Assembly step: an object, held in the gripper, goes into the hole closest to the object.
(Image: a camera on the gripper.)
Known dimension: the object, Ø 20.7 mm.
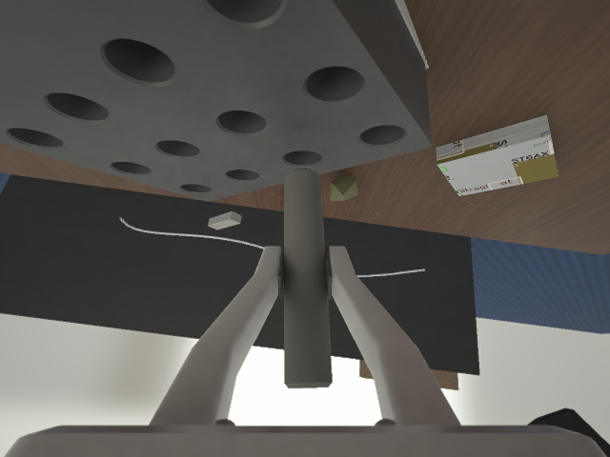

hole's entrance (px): (302, 159)
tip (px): (302, 177)
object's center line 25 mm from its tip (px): (303, 216)
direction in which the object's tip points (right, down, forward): [-0.03, -0.90, 0.44]
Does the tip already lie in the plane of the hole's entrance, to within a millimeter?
no
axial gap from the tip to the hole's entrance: 12.3 mm
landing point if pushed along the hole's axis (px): (302, 157)
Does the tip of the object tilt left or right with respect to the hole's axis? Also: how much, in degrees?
1° left
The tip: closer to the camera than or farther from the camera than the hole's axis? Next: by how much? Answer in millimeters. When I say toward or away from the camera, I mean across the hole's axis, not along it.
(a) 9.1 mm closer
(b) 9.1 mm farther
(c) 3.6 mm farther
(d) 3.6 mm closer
d
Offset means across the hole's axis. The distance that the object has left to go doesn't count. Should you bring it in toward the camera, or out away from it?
Out away from it
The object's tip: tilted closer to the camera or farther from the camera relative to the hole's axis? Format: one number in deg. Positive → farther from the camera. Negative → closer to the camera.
15
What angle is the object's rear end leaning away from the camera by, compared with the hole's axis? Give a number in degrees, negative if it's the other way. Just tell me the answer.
-15
